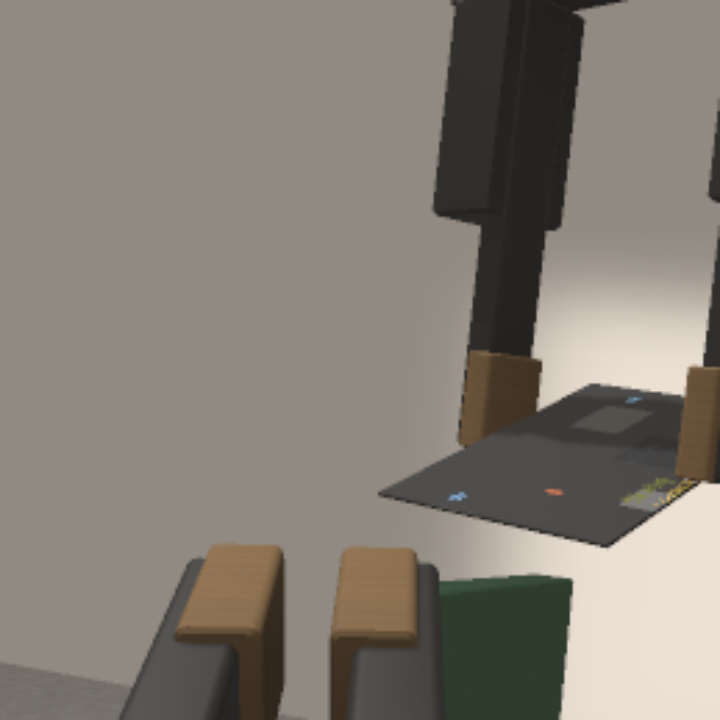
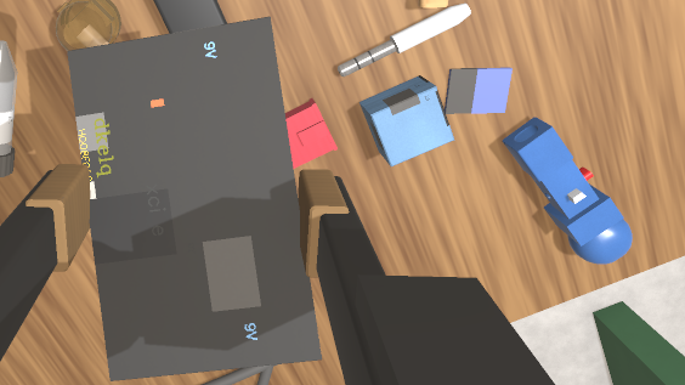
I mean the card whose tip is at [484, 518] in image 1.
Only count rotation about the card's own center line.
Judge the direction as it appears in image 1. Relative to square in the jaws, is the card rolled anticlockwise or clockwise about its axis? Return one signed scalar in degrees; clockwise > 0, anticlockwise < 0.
6
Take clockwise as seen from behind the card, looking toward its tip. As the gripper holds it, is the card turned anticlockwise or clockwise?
Anticlockwise
